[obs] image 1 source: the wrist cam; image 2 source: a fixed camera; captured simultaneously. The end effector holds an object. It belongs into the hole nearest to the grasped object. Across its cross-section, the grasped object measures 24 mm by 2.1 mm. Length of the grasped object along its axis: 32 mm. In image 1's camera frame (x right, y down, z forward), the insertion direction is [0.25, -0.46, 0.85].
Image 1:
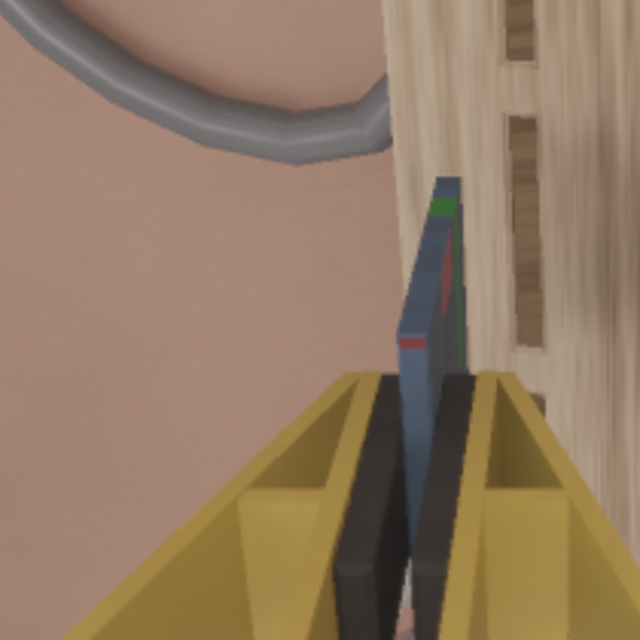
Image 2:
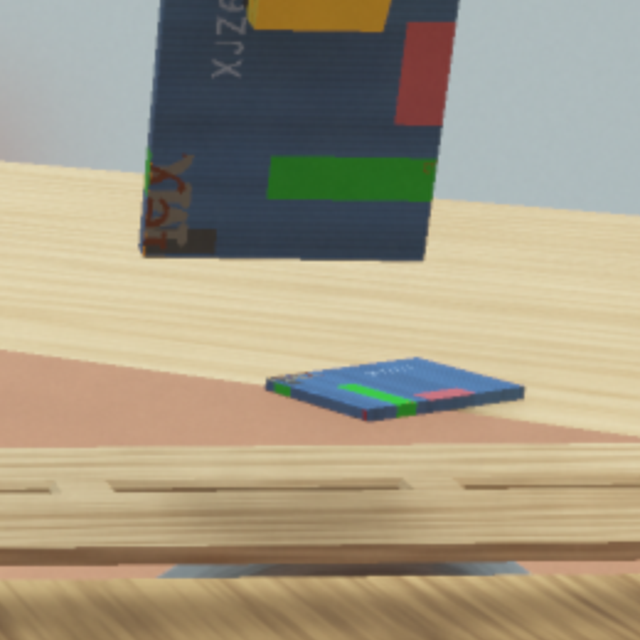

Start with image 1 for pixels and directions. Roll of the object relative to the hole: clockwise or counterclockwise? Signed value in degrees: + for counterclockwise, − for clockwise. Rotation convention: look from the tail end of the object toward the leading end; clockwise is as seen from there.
-1
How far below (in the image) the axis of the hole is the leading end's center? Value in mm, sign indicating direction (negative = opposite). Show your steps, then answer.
Leading end at (454, 305), hole at (524, 238)
Gap along the axis ≈ 19.8 mm
Pushed straight in, it lands at (517, 224)
Its miss has a component of 13.5 px up in the image
Scale that way ≈ 9.34 px/mm
Offset = 13.5 / 9.34 = 1.4 mm
Answer: -1.4
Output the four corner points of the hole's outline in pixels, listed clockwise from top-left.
(506, 117), (535, 119), (541, 350), (515, 348)
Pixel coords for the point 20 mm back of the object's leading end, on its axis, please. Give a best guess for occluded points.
(435, 411)
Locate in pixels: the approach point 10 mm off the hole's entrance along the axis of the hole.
(495, 277)
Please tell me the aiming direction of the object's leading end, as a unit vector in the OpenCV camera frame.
[0.00, -0.46, 0.89]
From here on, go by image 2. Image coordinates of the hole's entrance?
(258, 485)
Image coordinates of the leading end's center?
(280, 255)
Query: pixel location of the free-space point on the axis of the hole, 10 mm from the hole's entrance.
(262, 370)
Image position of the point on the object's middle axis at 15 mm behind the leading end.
(299, 90)
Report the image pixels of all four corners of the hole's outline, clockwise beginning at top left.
(112, 481), (397, 479), (406, 488), (117, 490)
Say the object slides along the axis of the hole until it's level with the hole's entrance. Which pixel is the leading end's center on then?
(273, 482)
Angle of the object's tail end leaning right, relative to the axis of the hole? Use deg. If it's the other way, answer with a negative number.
4
